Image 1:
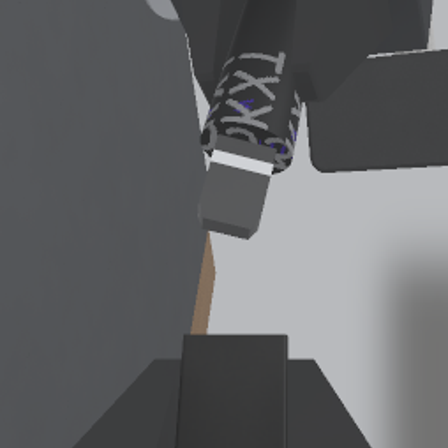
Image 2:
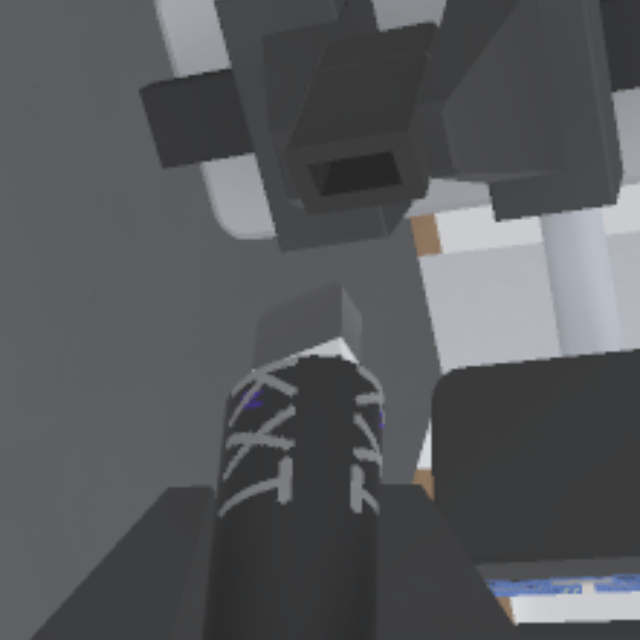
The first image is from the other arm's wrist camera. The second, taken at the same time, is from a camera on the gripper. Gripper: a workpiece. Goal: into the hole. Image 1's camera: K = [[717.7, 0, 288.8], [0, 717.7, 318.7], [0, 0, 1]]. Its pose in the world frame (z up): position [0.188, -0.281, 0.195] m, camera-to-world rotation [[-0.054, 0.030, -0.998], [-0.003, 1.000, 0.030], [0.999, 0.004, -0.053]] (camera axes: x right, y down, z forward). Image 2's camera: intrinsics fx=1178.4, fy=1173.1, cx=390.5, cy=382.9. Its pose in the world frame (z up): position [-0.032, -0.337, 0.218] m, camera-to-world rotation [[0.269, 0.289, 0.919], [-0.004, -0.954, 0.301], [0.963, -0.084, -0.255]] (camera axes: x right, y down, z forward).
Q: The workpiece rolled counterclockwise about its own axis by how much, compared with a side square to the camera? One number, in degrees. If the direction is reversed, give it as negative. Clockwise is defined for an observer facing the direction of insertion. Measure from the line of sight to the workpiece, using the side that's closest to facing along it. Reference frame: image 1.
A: -3
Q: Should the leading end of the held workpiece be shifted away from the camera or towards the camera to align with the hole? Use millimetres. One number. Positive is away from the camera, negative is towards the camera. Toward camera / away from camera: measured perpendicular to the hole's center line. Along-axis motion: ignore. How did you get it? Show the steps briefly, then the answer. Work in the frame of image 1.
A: Image 1: tip at (225, 229), hole at (237, 347)
Image 2: tip at (310, 303), hole at (355, 174)
Let g be the gap along the axis, d the offset away from image 1's camera, and s the offset to the right in image 1
s ≈ -2.5 mm
In image 1 it looks 18.4 mm out along the axis: 0.91 g - 0.42 d - 0.01 s = 18.4
In image 2 it looks -0.5 mm across the axis (right is positive): -0.6 d + 0.8 s = -0.5
Solving: g = 19.0 mm, d = -2.5 mm
So: 2.5
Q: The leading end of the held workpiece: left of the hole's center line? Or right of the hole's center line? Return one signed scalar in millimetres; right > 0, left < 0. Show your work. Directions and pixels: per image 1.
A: Tip at (225, 229), hole at (237, 347)
Gap along the axis ≈ 19.2 mm
Pushed straight in, it lands at (220, 339)
Its miss has a component of 17.3 px left
Scale that way ≈ 6.89 px/mm
Offset = 17.3 / 6.89 = 2.5 mm
So: -2.5
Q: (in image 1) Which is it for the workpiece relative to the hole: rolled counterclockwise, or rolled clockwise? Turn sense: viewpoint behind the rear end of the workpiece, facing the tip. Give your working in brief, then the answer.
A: Across its tip, its midline runs from (202, 223) to (248, 234)
Matched to the hole, that would run from (202, 225) to (249, 232)
So it's rolled about 10° counterclockwise
So: counterclockwise
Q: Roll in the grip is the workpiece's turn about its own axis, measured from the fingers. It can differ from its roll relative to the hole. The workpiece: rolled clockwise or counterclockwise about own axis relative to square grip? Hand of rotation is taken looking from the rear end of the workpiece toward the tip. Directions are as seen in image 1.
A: counterclockwise
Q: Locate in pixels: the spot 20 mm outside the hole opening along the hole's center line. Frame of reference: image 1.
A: (241, 234)
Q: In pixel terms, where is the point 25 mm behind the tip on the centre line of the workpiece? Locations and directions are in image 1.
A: (256, 109)
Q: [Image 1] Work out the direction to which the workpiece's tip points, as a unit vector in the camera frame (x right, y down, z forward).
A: [-0.17, 0.88, -0.45]
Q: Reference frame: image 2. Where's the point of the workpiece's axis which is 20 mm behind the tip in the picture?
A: (301, 437)
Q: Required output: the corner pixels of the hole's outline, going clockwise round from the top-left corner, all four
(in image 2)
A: (307, 165), (391, 151), (402, 184), (320, 197)
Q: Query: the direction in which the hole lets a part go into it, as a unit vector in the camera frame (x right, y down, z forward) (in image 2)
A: [0.15, -0.70, 0.70]
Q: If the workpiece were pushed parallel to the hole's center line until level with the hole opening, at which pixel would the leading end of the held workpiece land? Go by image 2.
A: (343, 196)
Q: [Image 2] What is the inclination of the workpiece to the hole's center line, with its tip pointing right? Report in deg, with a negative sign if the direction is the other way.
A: -8
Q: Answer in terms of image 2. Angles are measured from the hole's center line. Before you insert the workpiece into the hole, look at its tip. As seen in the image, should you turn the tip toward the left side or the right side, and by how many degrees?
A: The right side, 8 degrees
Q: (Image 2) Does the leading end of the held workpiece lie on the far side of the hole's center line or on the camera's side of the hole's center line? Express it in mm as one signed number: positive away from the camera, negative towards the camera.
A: 3.5
